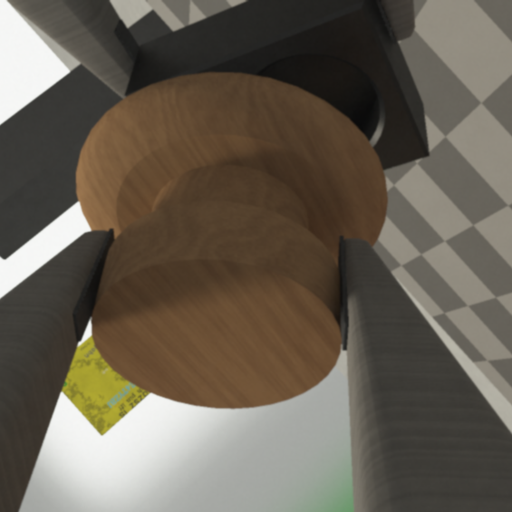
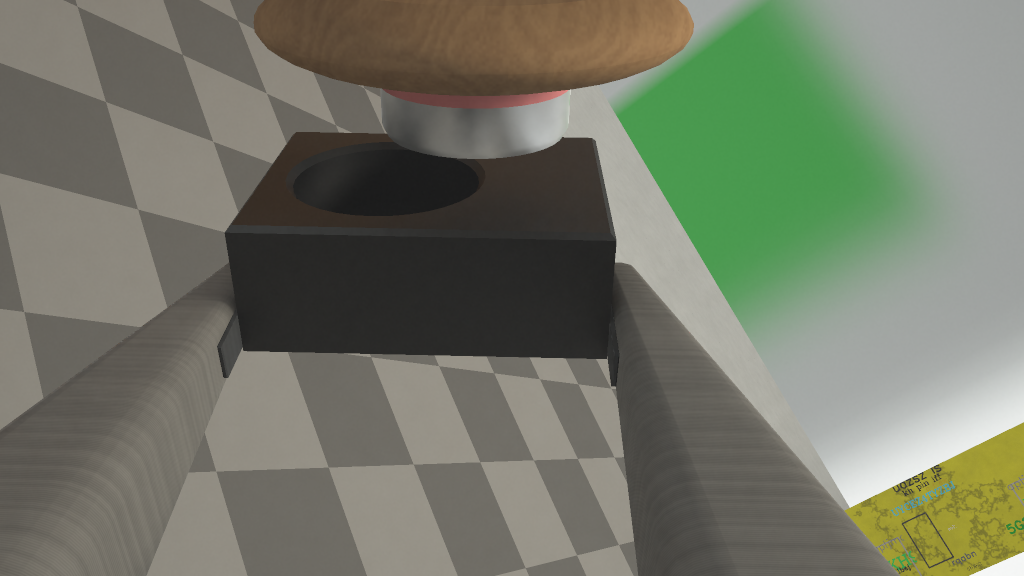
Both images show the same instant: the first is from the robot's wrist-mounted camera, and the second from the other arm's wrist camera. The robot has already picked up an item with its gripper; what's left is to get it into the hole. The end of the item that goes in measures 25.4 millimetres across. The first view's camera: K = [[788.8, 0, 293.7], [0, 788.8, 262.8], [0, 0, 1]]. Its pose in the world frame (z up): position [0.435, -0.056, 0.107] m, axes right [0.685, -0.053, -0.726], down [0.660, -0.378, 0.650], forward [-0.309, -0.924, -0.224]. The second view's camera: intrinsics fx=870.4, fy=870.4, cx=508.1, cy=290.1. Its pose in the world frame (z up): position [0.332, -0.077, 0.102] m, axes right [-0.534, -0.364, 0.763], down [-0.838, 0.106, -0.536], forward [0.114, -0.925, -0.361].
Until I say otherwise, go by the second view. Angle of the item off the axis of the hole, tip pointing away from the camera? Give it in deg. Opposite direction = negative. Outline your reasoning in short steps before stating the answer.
If it were straight, the item would be seen about 71° from end-on
It's seen about 72° from end-on
Its rear end leans 72 - 71 = 1° further from the camera, so its tip points nearer to the camera
=> -1

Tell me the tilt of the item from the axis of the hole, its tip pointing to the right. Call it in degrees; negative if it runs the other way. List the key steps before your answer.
Tip at [475, 129]
10 mm back along its center line: [475, 55]
If it were straight, that would be at [475, 56]
The difference has a component of 0.1 px to the right
At about 7.58 px/mm, that's 0.1 / 7.58 = 0.0 mm
Its rear end leans asin(0.0 / 10) = 0° that way
=> 0

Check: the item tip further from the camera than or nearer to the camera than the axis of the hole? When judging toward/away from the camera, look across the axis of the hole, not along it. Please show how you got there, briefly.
The second view: tip at [475, 129], hole at [386, 175]
The first view: tip at [239, 150], hole at [311, 117]
Let g be the gap along the axis, d the offset away from the second view's camera, and s the offset to the right in the second view
s ≈ 12.8 mm
In the second view it looks 5.8 mm out along the axis: 0.93 g + 0.37 d - 0.02 s = 5.8
In the first view it looks -13.8 mm across the axis (right is positive): 0.52 d - 0.85 s = -13.8
Solving: g = 8.7 mm, d = -5.6 mm
=> Nearer

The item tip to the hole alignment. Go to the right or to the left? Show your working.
Tip at [475, 129], hole at [386, 175]
Gap along the axis ≈ 8.7 mm
Pushed straight in, it lands at [476, 188]
Its miss has a component of 88.8 px to the right
Scale that way ≈ 6.96 px/mm
Offset = 88.8 / 6.96 = 12.8 mm
=> Left
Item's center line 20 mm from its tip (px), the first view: [230, 224]
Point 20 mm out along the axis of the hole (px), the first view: [309, 184]
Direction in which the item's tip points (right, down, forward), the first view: [0.03, -0.74, 0.67]
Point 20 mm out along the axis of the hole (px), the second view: [379, 36]
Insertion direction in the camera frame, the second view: [-0.02, 0.87, 0.49]
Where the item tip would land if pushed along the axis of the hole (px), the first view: [242, 123]

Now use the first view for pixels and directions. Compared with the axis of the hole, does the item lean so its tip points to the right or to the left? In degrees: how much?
Left, 1°

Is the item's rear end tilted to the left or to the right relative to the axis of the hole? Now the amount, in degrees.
Right, 1°
